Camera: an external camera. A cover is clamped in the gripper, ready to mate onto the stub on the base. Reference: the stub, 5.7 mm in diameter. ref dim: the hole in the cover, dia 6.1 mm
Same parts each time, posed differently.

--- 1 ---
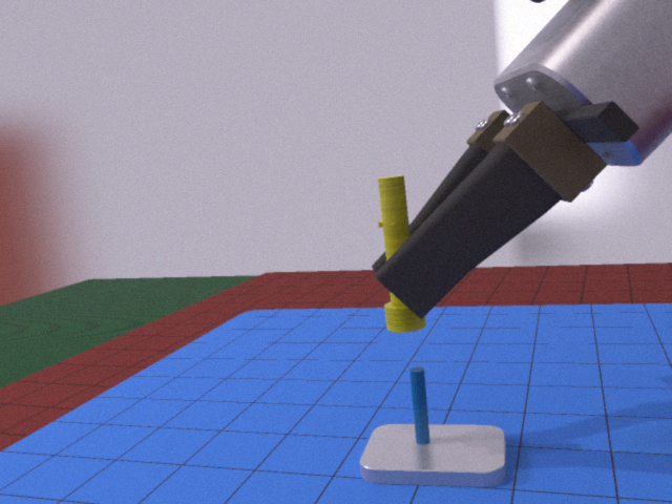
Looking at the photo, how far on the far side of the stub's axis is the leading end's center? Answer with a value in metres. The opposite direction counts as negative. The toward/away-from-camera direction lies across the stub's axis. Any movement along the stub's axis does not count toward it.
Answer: -0.0009
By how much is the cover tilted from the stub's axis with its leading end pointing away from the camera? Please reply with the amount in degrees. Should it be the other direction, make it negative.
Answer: 0
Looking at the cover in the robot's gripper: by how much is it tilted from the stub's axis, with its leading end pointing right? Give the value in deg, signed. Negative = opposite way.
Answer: 1
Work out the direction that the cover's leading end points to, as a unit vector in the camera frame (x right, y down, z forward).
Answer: [0.12, 0.98, 0.15]

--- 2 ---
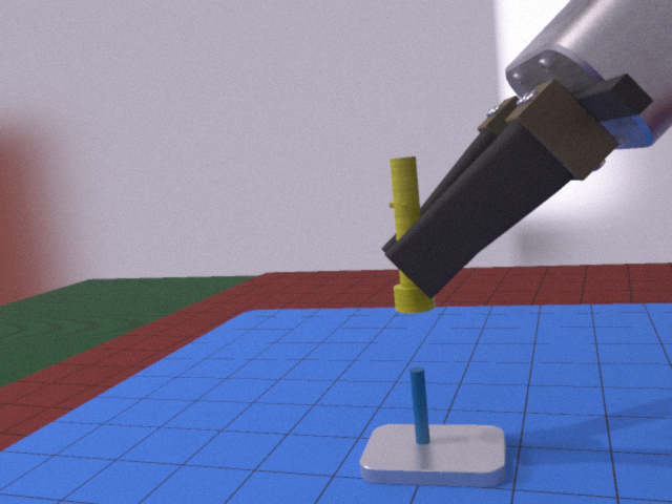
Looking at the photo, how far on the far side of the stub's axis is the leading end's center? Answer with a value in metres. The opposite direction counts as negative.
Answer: 0.0002
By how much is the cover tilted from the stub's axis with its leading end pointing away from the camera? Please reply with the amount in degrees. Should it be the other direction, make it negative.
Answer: -2
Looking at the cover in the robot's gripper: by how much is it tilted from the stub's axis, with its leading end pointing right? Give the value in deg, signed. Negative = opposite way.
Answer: 0
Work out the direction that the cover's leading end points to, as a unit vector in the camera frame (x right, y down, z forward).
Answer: [0.10, 0.99, 0.12]

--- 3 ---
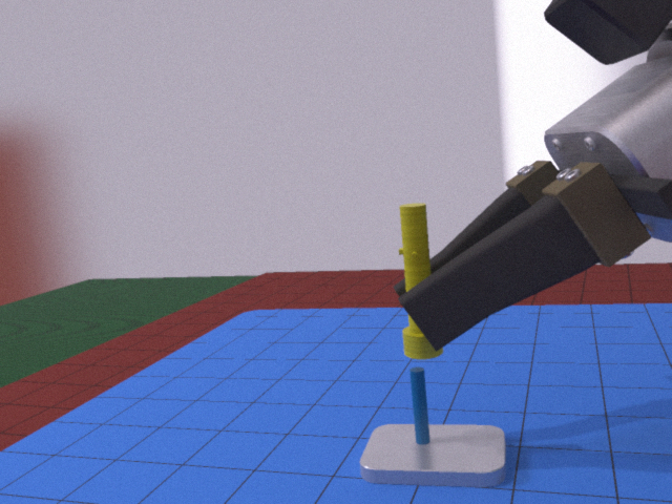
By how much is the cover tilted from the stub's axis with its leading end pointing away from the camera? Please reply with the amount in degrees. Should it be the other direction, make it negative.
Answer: 3
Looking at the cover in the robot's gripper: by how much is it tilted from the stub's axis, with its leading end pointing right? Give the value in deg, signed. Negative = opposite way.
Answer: 0
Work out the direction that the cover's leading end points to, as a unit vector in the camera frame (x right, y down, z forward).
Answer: [0.10, 0.97, 0.20]

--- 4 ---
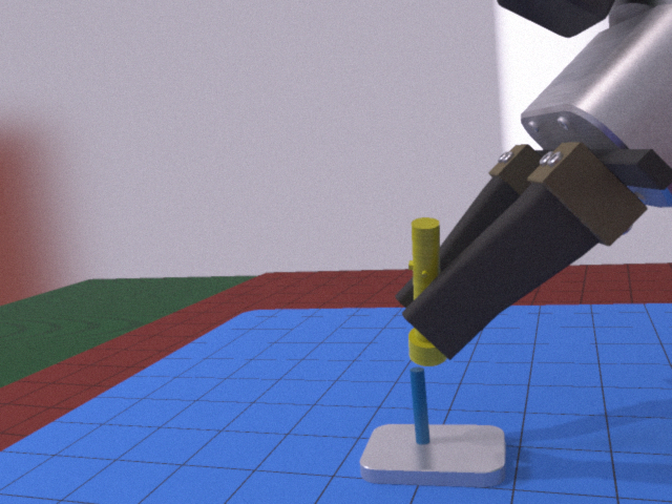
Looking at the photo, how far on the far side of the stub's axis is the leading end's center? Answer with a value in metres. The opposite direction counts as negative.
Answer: 0.0023
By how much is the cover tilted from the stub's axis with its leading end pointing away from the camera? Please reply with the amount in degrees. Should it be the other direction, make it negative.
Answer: 20
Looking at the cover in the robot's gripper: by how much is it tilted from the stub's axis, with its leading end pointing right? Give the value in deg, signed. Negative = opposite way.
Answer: -2
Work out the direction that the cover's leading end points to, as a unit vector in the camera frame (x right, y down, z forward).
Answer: [0.09, 0.87, 0.49]

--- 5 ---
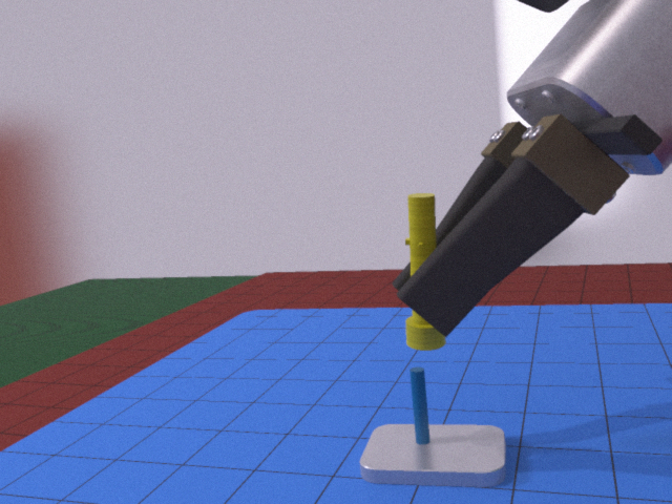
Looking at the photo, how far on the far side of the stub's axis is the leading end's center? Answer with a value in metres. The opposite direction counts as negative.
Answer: -0.0004
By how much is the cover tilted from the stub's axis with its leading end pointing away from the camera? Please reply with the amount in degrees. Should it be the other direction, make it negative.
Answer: 6
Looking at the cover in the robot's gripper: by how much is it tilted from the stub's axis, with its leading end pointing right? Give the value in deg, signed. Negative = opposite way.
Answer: -2
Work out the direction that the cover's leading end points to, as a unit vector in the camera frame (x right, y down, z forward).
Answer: [0.07, 0.97, 0.25]

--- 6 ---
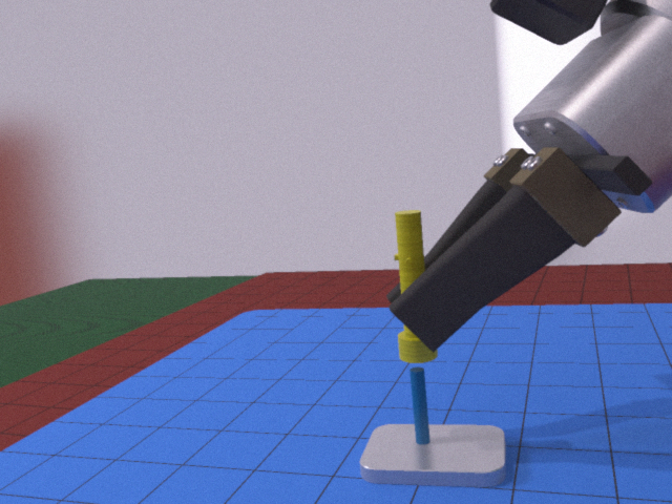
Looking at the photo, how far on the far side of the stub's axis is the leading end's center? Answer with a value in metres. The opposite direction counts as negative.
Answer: 0.0044
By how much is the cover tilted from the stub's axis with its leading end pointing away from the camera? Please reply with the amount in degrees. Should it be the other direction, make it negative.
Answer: 3
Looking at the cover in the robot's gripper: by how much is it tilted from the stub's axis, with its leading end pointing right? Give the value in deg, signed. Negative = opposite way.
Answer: 0
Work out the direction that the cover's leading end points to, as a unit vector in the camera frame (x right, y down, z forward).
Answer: [0.10, 0.98, 0.20]

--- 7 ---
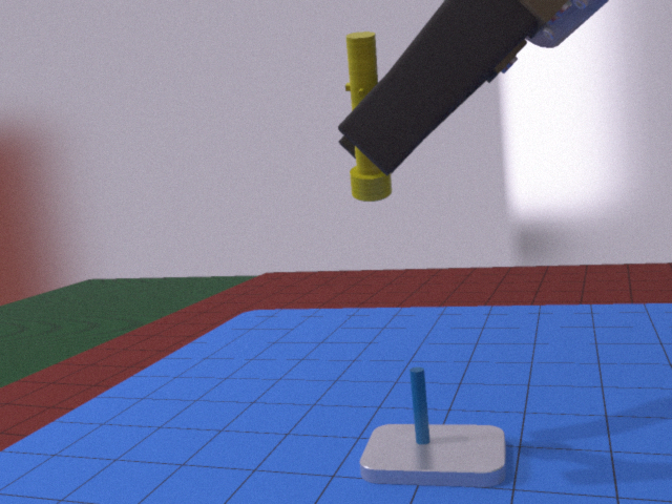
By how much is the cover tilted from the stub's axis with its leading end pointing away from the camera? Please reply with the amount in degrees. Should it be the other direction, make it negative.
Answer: 22
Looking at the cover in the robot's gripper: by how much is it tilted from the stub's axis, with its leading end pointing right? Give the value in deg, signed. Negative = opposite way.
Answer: -2
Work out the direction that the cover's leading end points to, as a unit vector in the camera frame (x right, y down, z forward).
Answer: [0.09, 0.86, 0.51]

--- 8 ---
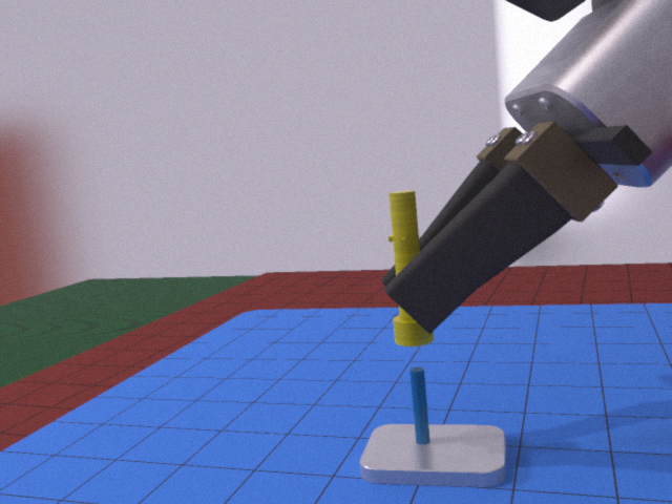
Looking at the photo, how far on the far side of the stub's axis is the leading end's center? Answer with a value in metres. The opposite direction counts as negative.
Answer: 0.0000
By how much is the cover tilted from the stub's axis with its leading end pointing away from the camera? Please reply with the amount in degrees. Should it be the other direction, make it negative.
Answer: 0
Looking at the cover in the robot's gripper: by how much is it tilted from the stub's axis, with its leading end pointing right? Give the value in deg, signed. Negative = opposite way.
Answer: 0
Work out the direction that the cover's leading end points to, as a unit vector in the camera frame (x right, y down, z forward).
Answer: [0.10, 0.98, 0.15]
